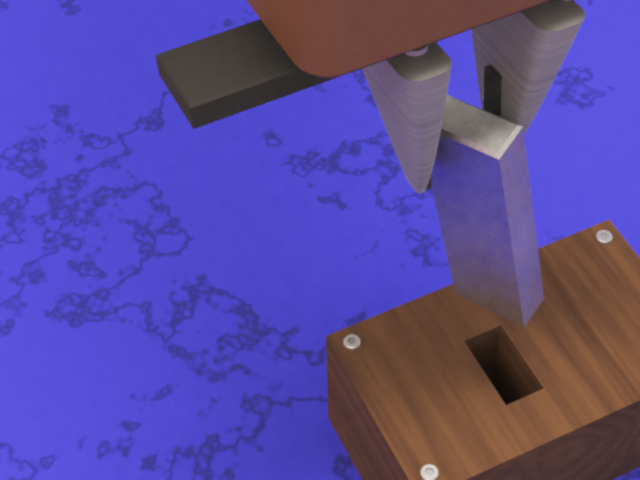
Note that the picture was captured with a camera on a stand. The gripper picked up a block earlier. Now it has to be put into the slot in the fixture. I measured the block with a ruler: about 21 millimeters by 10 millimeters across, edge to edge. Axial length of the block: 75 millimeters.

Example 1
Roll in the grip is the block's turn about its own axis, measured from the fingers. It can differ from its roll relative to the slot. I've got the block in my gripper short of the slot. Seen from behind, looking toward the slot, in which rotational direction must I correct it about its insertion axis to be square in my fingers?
Clockwise
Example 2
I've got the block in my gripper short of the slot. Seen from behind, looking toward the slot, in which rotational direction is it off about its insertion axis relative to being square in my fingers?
Counter-clockwise
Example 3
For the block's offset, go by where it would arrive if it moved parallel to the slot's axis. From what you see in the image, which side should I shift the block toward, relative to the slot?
The right
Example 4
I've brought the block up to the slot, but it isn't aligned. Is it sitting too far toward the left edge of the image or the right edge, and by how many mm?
The left edge, 3.8 mm
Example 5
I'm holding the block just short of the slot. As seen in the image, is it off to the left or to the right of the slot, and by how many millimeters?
To the left, 3.8 mm
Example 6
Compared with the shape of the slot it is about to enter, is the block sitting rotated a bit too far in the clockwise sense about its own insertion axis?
No
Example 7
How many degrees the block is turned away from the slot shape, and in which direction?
28° counterclockwise
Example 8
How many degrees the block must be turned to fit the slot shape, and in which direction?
28° clockwise
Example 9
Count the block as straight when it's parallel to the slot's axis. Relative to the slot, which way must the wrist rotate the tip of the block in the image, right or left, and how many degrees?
Left, 9 degrees
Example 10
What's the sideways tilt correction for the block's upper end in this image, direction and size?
Right, 9°
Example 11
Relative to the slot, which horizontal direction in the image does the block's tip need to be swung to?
Left
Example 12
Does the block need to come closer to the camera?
Yes.
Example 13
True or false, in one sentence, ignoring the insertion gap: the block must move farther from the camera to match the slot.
False, it must not move farther from the camera.
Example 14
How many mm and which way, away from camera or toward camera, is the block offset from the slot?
5.5 mm away from the camera.
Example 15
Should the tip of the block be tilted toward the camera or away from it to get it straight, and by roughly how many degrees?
Toward the camera, 6°
